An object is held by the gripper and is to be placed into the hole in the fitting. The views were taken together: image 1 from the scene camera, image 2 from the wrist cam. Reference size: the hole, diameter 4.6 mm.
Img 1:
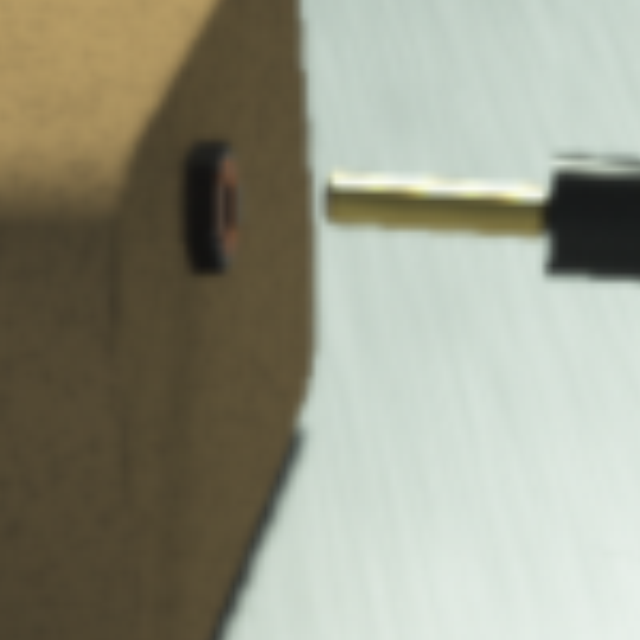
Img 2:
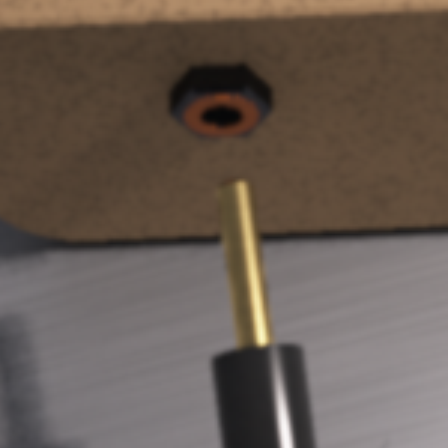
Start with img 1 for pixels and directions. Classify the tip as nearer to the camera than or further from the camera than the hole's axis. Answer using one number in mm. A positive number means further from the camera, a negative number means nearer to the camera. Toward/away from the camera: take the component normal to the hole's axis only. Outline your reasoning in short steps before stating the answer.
Img 1: tip at [324, 199], hole at [228, 207]
Img 2: tip at [234, 184], hole at [221, 116]
Let g be the gap along the axis, d the offset away from img 1's camera, and s the offset downward in img 1
s ≈ -0.6 mm
In img 1 it looks 7.7 mm out along the axis: 0.98 g + 0.19 d = 7.7
In img 2 it looks 1.0 mm across the axis (right is positive): 0.95 d - 0.31 s = 1.0
Solving: g = 7.7 mm, d = 0.9 mm
Answer: +0.9

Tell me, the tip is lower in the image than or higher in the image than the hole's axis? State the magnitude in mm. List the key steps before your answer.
Tip at [324, 199], hole at [228, 207]
Gap along the axis ≈ 7.6 mm
Pushed straight in, it lands at [230, 200]
Its miss has a component of 7.3 px toward the top of the picture
Scale that way ≈ 12.56 px/mm
Offset = 7.3 / 12.56 = 0.6 mm
Answer: higher, 0.6 mm

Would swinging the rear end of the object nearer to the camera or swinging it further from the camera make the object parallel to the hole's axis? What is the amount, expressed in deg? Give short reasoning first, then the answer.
If it were straight, the object would be seen about 81° from end-on
It's seen about 87° from end-on
Its rear end leans 87 - 81 = 6° further from the camera, so its tip points nearer to the camera
Answer: nearer, 6 deg

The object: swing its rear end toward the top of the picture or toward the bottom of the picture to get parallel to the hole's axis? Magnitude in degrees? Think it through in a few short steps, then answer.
Tip at [324, 199]
20 mm back along its center line: [574, 216]
If it were straight, that would be at [573, 198]
The difference has a component of 18.4 px toward the bottom of the picture
At about 12.68 px/mm, that's 18.4 / 12.68 = 1.5 mm
Its rear end leans asin(1.5 / 20) = 4° that way, so its tip points toward the top of the picture
Answer: up, 4 deg
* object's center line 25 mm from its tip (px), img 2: [265, 422]
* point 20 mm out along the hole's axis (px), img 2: [229, 299]
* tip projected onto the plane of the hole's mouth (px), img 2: [231, 114]

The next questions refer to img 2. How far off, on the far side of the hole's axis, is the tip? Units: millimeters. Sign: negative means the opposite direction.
-0.3
